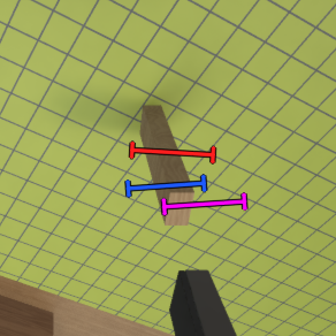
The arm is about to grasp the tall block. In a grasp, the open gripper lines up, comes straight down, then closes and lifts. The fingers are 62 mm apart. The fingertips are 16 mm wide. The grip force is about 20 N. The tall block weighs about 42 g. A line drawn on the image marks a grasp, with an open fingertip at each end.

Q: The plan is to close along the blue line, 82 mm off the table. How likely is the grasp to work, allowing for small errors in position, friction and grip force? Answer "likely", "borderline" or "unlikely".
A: likely
